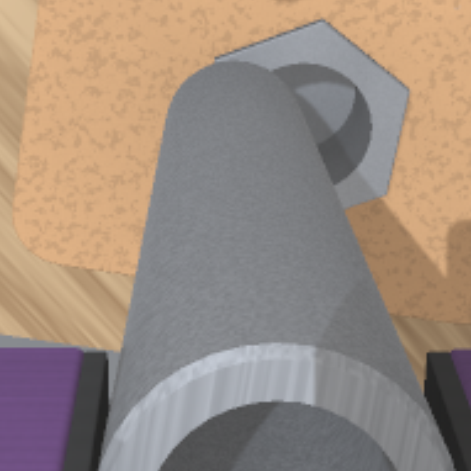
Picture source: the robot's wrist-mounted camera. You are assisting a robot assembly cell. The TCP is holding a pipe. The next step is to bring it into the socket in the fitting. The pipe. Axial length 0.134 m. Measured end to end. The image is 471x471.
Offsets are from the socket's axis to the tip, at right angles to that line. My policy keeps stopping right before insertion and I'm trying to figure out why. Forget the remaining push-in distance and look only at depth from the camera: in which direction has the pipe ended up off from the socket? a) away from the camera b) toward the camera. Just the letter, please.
b
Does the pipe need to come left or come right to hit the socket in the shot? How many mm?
Right, 14.5 mm
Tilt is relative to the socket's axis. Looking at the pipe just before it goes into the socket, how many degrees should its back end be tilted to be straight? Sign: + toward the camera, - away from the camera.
-8°
